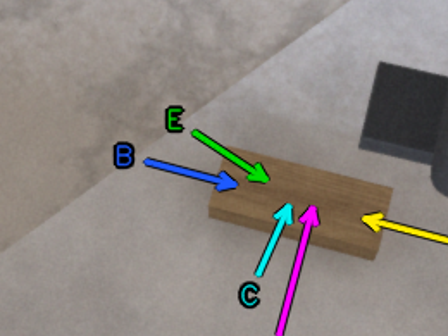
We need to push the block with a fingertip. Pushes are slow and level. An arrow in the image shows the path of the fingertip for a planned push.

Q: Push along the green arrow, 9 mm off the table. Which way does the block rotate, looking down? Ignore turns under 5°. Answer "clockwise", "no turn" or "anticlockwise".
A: no turn

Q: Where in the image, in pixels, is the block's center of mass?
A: [299, 202]

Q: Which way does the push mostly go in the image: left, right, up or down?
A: right

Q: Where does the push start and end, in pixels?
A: From [194, 132] to [265, 179]
